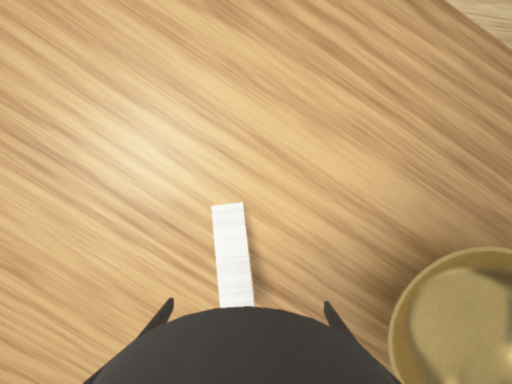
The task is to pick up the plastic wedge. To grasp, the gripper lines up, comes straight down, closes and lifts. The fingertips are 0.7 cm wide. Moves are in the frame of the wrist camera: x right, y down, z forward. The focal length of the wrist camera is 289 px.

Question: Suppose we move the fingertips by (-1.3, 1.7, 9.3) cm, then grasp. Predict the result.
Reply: It's held firmly, and lifts cleanly.

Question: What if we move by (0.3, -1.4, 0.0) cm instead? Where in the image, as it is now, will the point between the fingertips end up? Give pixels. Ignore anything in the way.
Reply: (254, 276)

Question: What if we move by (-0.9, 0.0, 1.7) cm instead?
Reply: (233, 292)

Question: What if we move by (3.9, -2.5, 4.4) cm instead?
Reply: (311, 238)

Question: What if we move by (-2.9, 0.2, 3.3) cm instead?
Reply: (201, 287)

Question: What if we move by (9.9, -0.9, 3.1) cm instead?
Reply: (418, 268)

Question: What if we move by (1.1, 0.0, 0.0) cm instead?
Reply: (271, 305)

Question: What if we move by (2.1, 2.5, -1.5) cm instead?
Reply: (297, 375)
